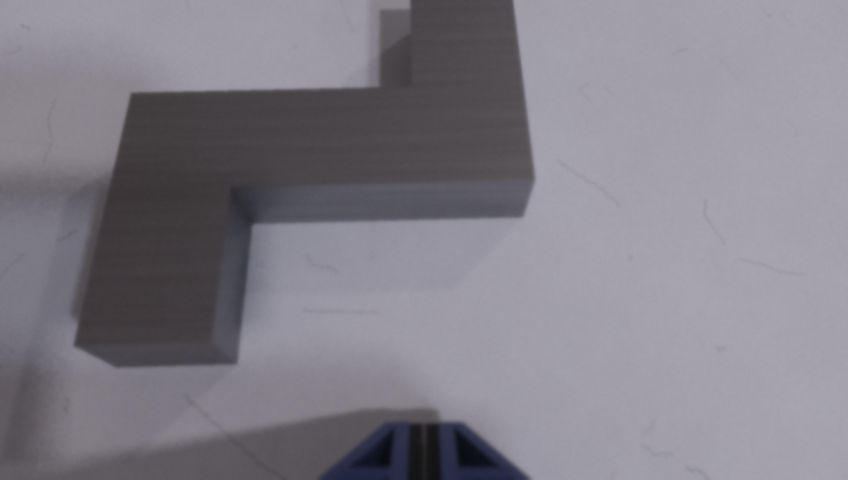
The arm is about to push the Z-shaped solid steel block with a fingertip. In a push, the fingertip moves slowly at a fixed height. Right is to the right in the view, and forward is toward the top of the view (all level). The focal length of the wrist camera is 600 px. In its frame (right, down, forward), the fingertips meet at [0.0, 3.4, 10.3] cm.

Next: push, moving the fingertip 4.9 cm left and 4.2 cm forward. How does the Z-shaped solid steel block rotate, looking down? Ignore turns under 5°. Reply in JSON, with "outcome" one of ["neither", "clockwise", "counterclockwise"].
{"outcome": "clockwise"}

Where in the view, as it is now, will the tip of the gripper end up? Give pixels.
[180, 220]

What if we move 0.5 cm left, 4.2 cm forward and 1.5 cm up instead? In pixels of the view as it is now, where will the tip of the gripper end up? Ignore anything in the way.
[396, 185]
